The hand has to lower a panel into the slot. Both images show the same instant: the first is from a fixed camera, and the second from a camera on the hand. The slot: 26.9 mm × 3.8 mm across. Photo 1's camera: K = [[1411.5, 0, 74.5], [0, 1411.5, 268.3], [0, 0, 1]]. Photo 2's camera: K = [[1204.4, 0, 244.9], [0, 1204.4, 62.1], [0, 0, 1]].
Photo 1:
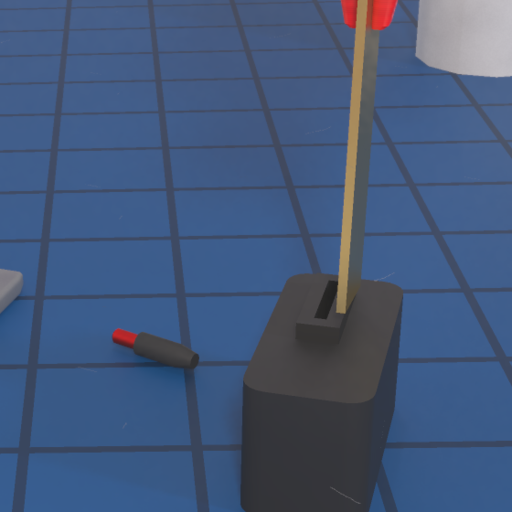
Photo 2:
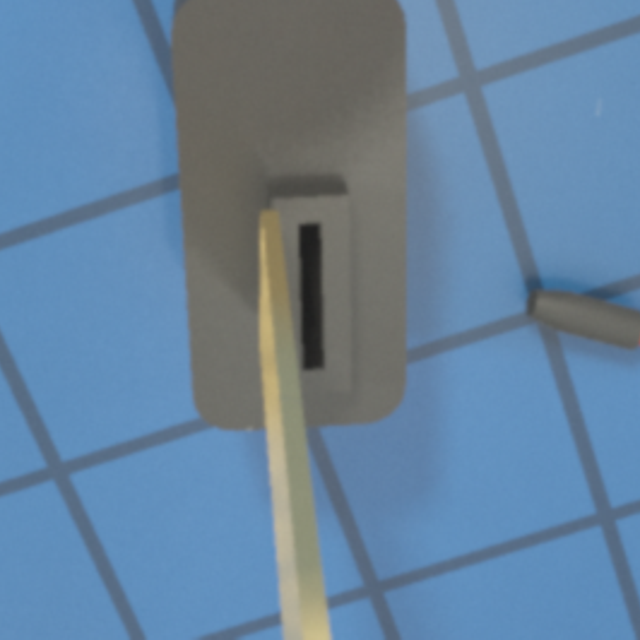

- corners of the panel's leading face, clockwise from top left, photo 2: [261, 210], [278, 209], [276, 345], [260, 346]
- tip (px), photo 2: [268, 279]
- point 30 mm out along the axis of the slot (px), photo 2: [330, 403]

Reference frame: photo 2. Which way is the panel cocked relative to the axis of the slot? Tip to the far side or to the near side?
near side

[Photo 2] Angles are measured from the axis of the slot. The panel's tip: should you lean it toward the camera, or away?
away
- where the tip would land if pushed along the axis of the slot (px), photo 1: [348, 309]

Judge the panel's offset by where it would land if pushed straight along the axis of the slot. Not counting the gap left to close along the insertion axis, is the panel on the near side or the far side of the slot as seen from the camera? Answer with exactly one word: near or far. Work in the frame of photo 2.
near

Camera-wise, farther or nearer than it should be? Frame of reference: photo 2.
Nearer
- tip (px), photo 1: [348, 299]
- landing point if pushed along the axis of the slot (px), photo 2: [267, 269]
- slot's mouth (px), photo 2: [311, 297]
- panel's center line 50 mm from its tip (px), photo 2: [292, 516]
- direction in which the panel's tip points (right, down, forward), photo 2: [-0.04, -0.41, 0.91]
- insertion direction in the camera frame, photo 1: [0.03, 0.91, 0.42]

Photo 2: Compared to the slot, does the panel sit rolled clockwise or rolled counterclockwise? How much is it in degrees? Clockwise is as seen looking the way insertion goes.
clockwise, 2 deg
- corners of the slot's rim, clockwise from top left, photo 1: [328, 280], [340, 281], [326, 319], [313, 317]
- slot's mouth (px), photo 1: [327, 299]

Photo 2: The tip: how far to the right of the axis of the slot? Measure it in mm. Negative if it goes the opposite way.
-6.4

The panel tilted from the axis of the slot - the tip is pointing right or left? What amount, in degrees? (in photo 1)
left, 1 deg
